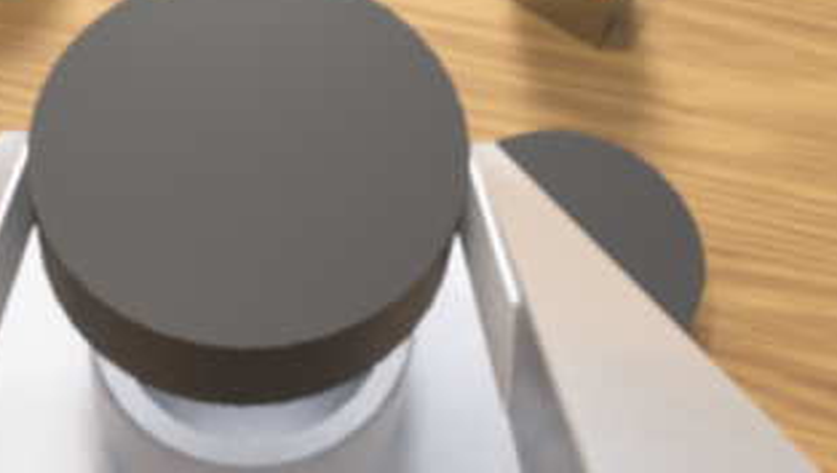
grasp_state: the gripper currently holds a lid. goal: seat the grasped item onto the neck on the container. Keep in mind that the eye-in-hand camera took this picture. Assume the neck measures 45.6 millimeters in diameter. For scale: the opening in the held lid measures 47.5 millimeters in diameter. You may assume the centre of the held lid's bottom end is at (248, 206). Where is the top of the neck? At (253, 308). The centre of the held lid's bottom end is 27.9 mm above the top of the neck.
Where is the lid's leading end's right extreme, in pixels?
(455, 212)
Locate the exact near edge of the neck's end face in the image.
(247, 465)
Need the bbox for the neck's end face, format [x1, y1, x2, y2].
[92, 170, 410, 464]
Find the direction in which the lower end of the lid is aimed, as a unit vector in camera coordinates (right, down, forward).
[-0.08, 0.66, 0.74]
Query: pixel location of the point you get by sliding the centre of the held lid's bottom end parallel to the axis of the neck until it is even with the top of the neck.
(244, 308)
